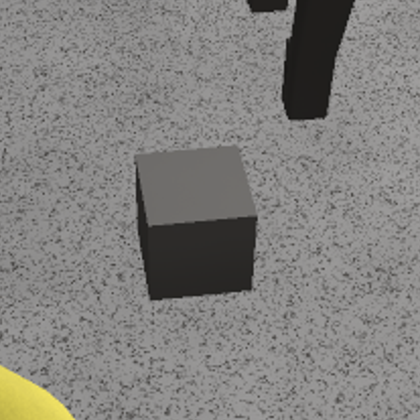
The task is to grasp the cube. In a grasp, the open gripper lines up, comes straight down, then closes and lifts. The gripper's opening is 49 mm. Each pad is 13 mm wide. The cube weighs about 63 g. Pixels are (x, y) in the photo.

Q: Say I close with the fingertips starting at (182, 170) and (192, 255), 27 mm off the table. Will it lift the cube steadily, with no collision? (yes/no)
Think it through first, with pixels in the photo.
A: Way in: clear.
The fingers overlap it by 14 mm from their tips.
Width at the pads: 41 mm
Once gripped, the pads press on it head-on.
Weight: about 63 g
Center of mass: (193, 222), 3 mm horizontally from the middle of where it's gripped
The pads can hold that.
Answer: yes
